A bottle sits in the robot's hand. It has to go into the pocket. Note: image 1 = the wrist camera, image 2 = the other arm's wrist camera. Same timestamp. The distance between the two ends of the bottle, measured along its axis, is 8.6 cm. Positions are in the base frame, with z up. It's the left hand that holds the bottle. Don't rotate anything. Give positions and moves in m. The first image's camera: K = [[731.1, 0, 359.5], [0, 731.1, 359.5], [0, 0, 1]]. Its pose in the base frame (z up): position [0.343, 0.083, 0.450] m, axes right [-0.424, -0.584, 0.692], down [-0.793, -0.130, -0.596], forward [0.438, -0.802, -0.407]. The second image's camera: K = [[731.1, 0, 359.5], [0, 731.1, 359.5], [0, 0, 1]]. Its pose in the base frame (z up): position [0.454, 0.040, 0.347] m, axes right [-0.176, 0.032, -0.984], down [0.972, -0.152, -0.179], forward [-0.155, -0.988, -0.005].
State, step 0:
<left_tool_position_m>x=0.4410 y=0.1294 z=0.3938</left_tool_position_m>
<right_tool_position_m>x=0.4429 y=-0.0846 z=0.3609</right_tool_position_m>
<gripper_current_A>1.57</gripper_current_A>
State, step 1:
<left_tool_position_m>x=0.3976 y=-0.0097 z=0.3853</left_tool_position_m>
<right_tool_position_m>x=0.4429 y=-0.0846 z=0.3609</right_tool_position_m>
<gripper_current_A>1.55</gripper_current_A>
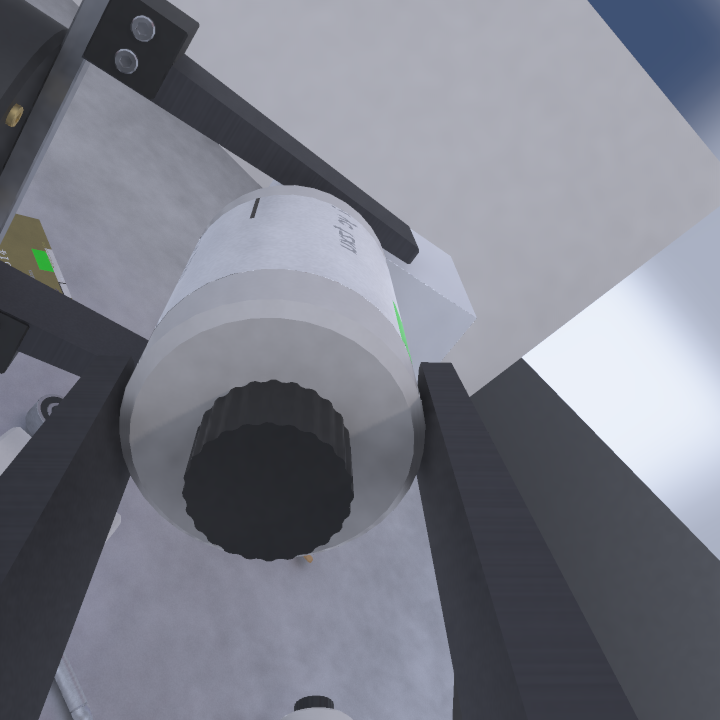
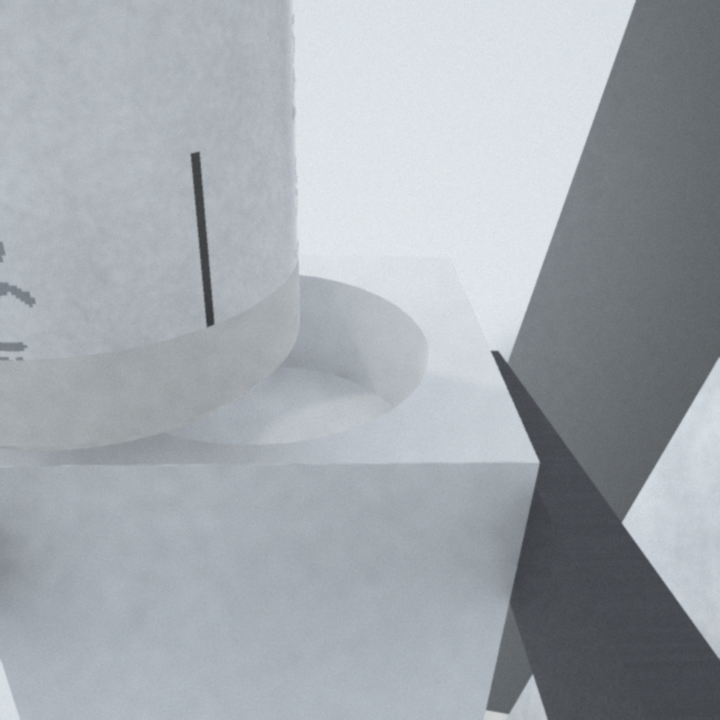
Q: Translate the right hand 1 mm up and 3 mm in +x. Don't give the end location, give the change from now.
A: x=0.0030 y=0.0000 z=0.0010
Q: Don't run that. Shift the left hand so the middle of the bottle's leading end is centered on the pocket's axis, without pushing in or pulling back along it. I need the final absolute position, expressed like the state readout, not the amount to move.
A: x=0.3849 y=-0.0222 z=0.3699
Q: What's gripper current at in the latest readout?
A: 1.55 A
